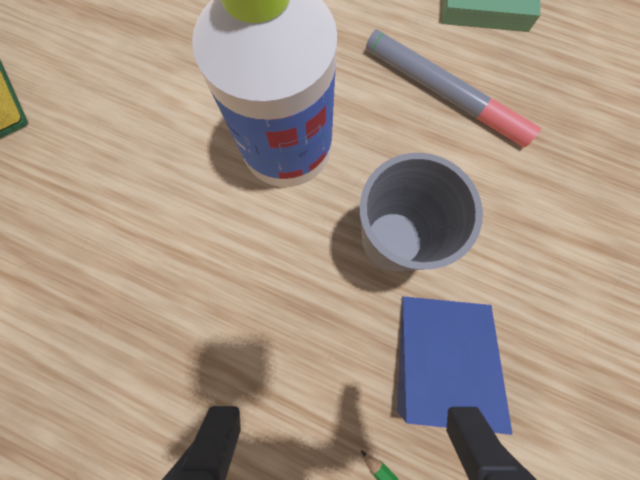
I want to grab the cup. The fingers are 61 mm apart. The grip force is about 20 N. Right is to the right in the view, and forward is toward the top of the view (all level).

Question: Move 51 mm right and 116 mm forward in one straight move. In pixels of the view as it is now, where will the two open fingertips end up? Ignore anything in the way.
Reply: (395, 78) and (560, 77)

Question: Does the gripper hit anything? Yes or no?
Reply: No
